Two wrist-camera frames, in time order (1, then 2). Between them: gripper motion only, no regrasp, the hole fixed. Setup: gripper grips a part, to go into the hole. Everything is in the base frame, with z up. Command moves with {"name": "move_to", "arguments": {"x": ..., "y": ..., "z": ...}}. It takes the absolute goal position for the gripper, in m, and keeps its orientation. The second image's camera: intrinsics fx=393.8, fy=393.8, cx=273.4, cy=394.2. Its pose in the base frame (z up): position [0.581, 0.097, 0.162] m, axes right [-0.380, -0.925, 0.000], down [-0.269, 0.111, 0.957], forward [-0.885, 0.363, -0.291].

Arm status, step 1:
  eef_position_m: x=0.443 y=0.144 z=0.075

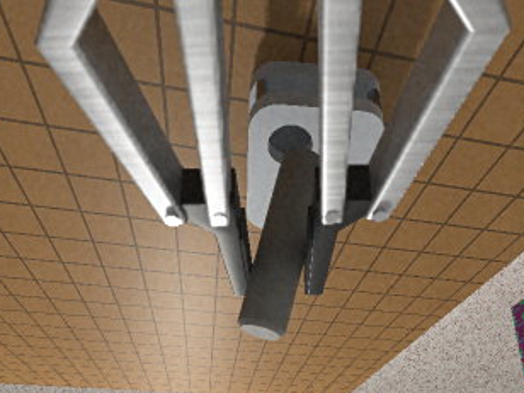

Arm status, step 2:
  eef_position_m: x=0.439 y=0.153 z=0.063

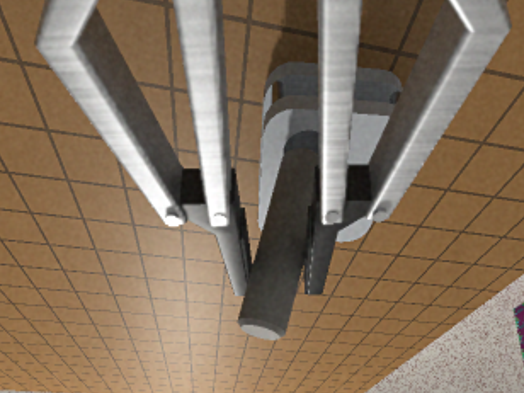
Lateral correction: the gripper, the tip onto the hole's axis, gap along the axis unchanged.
{"name": "move_to", "arguments": {"x": 0.440, "y": 0.152, "z": 0.063}}
